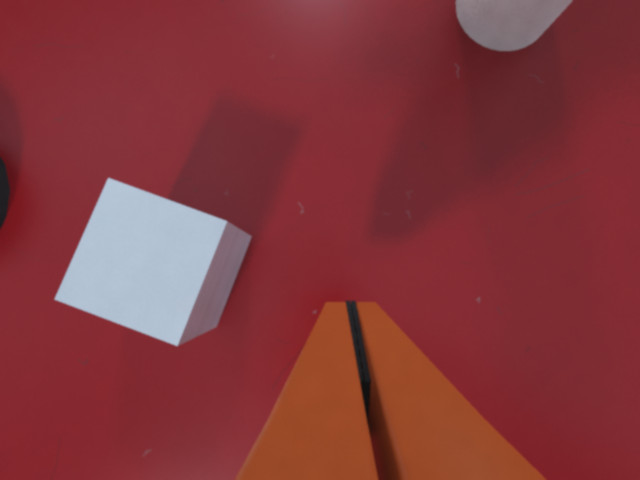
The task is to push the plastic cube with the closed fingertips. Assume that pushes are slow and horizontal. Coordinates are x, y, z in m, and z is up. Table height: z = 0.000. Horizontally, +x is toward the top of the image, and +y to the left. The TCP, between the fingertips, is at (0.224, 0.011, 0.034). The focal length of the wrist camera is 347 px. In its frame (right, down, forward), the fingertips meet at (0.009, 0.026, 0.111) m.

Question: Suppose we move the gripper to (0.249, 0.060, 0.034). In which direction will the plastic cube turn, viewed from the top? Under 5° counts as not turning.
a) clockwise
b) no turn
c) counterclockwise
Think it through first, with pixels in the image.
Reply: The push goes from (349, 322) to (198, 245).
In the image, it goes mostly left.
The center of mass is at (169, 262). Projected to the push's height, it's at (151, 260).
The push's line passes above the center of mass.
Pushing left, above the center of mass, turns it counterclockwise.
Answer: c

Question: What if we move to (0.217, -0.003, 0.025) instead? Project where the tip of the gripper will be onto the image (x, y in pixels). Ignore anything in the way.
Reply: (388, 342)

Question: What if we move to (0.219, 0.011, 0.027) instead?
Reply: (347, 336)

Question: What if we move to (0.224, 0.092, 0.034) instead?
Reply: (95, 322)

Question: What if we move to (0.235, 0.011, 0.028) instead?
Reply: (347, 289)
